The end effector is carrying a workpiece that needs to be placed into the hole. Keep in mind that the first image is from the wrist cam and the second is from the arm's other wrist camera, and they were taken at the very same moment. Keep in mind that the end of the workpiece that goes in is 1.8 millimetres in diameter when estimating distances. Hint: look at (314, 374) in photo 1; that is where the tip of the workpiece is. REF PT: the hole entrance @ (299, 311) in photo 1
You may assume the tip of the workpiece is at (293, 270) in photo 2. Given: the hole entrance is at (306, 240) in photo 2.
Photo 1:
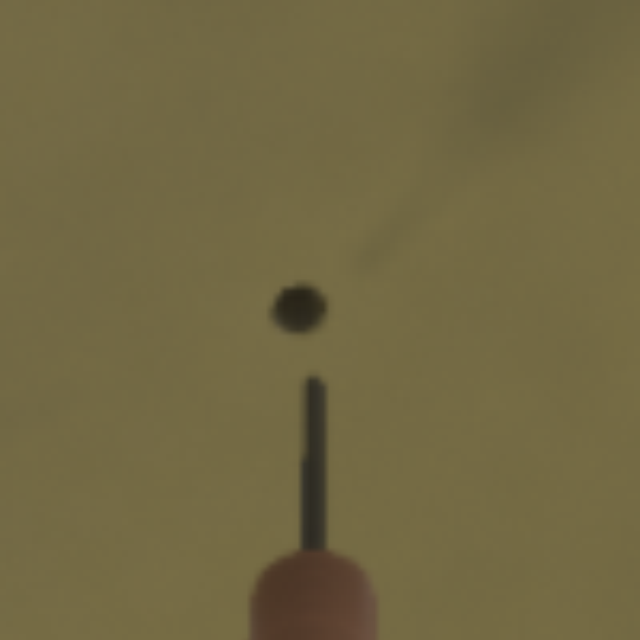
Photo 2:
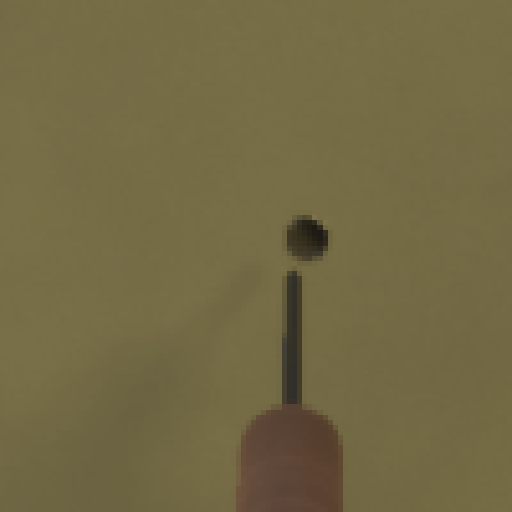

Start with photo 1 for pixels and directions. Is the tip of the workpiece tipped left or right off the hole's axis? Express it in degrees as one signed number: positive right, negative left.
9

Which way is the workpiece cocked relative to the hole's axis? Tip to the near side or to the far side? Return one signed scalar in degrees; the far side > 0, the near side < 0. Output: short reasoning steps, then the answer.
Tip at (314, 374)
30 mm back along its center line: (313, 539)
If it were straight, that would be at (392, 572)
The difference has a component of 53.8 px to the near side
At about 11.18 px/mm, that's 53.8 / 11.18 = 4.8 mm
Its back end leans asin(4.8 / 30) = 9° that way, so its tip points to the far side
Answer: 9

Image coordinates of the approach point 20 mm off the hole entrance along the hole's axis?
(345, 426)

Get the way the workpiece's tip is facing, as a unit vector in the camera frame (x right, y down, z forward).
[-0.02, -0.45, 0.89]

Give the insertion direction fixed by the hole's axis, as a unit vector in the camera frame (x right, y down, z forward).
[-0.21, -0.53, 0.82]

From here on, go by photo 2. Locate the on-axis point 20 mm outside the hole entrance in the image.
(267, 294)

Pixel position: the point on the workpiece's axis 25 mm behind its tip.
(291, 375)

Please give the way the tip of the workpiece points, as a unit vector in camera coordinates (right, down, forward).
[-0.02, -0.45, 0.89]

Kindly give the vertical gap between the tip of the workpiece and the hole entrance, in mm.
11.2 mm

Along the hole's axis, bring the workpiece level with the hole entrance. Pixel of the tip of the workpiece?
(313, 241)

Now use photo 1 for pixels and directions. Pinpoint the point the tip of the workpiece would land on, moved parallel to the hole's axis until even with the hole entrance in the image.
(289, 312)

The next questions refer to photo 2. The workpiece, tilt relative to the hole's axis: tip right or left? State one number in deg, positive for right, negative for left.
-11

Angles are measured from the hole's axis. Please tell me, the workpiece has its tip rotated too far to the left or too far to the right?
Too far to the left.
